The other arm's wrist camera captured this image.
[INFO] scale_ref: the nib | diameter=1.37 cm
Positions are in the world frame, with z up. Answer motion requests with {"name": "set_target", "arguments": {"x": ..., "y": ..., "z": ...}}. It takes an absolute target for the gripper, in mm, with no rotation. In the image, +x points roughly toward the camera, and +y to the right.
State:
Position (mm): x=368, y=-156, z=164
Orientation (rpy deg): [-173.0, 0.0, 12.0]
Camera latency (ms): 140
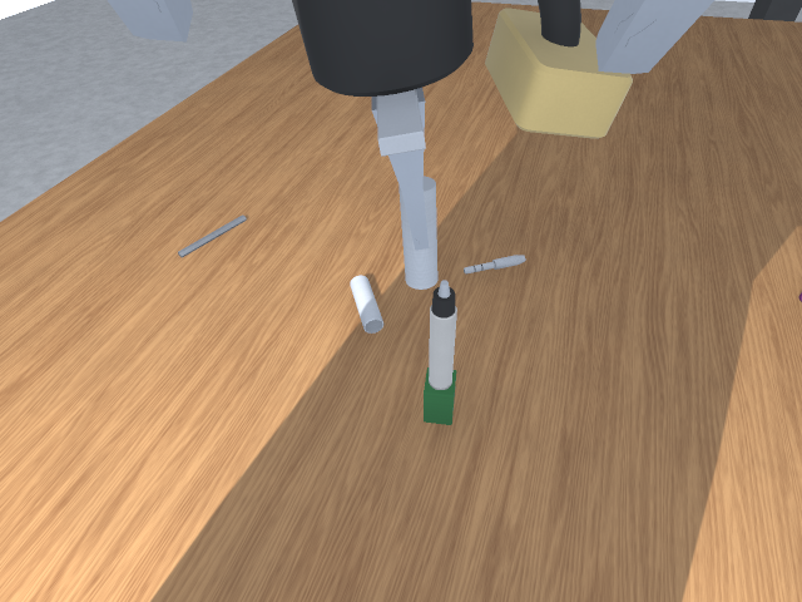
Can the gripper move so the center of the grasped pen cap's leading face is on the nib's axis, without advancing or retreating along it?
{"name": "set_target", "arguments": {"x": 365, "y": -144, "z": 164}}
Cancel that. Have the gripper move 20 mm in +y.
{"name": "set_target", "arguments": {"x": 368, "y": -136, "z": 164}}
